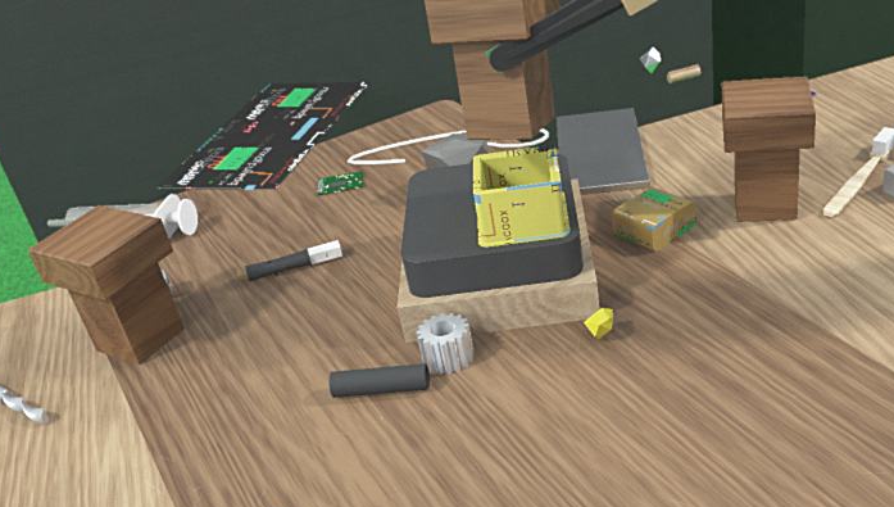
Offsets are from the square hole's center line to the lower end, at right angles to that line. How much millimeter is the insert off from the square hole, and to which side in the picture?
1.3 mm to the right
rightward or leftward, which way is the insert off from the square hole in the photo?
rightward
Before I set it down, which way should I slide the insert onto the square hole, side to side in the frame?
Left
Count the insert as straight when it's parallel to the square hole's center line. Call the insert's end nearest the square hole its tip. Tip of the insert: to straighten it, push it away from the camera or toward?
Away
